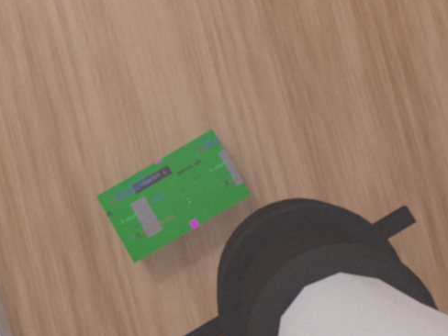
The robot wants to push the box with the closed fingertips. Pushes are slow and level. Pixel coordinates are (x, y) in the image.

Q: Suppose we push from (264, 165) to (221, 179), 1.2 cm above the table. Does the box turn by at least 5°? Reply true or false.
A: false
